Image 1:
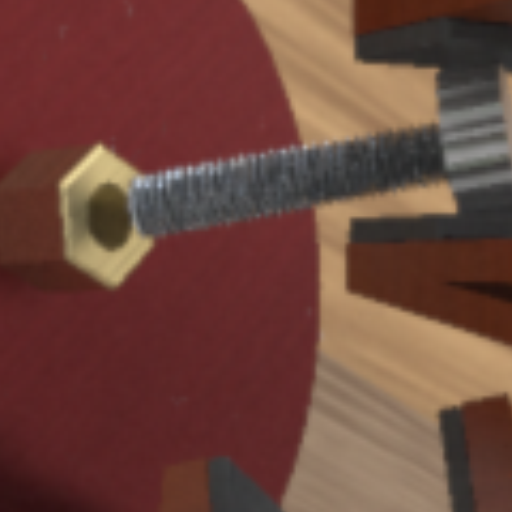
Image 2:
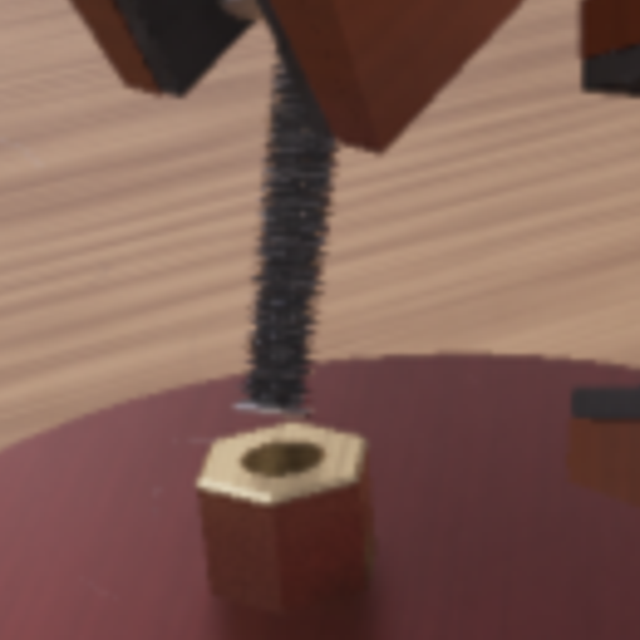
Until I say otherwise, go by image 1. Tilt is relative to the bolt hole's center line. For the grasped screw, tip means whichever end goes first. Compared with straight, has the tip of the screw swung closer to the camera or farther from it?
closer
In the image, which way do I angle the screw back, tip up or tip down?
Tip up
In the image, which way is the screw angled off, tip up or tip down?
Tip down
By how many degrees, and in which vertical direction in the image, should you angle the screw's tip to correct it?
6° up
